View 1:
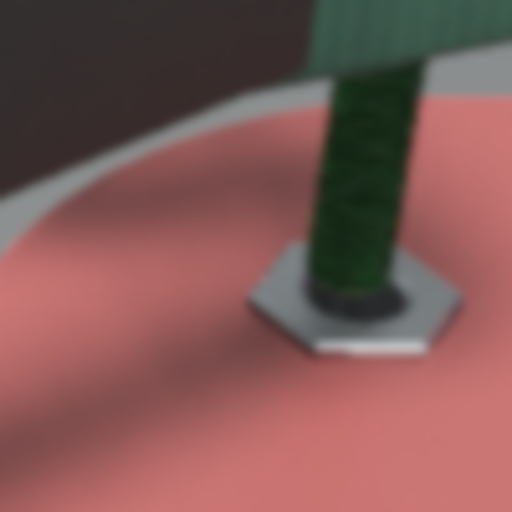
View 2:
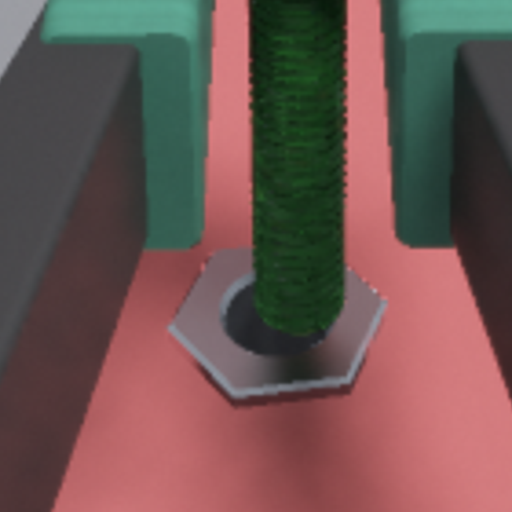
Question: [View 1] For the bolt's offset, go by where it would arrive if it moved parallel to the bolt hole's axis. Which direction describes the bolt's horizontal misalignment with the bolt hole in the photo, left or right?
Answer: Left
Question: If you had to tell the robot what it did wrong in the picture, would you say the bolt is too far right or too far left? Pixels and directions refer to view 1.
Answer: I'd say it's too far left.
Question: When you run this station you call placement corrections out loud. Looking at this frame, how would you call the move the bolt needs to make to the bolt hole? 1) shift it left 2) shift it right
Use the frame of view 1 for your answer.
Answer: 2
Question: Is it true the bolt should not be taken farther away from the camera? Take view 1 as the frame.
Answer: No
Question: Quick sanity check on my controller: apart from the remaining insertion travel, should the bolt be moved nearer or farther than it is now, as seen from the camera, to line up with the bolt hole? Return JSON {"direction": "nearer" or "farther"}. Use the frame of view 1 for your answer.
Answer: {"direction": "farther"}
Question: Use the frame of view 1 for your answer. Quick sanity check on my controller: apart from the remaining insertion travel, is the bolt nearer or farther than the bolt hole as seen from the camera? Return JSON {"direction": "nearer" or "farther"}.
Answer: {"direction": "nearer"}
